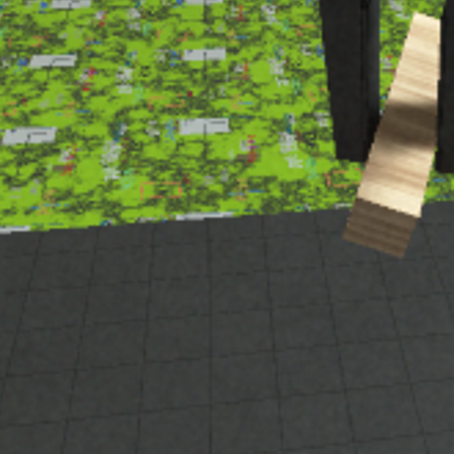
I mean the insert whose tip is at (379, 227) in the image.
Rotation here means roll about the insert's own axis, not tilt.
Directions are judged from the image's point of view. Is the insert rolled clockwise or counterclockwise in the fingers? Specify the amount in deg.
Clockwise, 15°

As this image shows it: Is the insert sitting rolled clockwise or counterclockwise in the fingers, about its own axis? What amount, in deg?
Clockwise, 15°
